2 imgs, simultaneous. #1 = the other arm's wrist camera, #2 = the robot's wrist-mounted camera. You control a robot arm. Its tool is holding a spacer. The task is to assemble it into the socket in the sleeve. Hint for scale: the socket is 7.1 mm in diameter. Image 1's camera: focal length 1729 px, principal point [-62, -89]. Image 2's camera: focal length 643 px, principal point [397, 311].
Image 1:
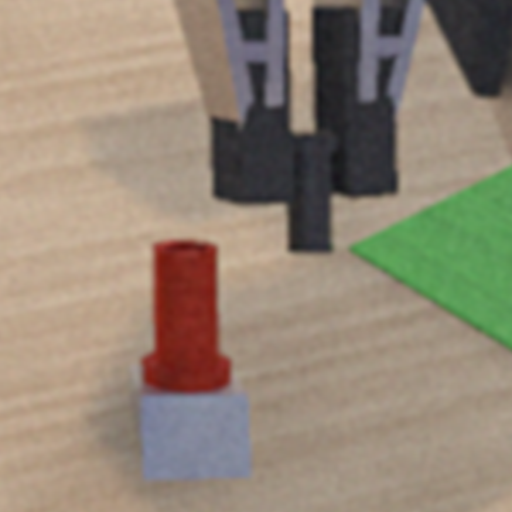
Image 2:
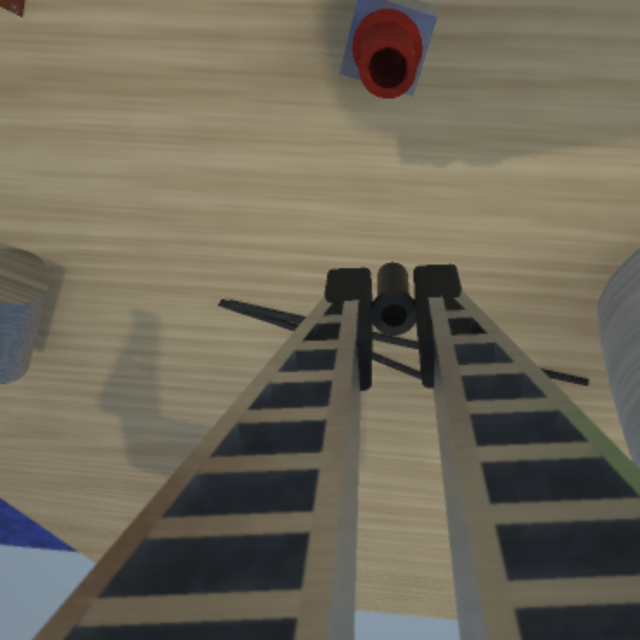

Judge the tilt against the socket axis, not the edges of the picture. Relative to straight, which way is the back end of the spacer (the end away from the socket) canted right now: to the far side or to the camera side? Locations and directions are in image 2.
Camera side

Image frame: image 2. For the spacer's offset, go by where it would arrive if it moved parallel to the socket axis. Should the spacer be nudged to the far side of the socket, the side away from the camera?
No

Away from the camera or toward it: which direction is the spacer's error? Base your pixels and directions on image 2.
Away from the camera.

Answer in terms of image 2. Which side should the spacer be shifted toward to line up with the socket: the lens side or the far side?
the lens side
